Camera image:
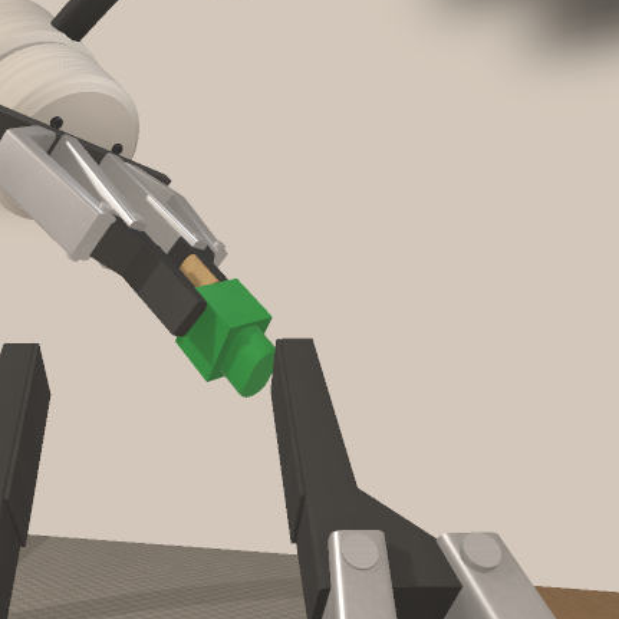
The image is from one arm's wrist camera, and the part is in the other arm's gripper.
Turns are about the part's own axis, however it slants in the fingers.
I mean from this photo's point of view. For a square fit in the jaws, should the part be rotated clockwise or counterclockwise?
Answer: Clockwise
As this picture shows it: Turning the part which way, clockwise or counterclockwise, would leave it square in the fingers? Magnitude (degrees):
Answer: 25° clockwise
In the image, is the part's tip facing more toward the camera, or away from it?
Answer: Toward
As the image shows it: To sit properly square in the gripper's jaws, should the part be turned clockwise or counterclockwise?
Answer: Clockwise
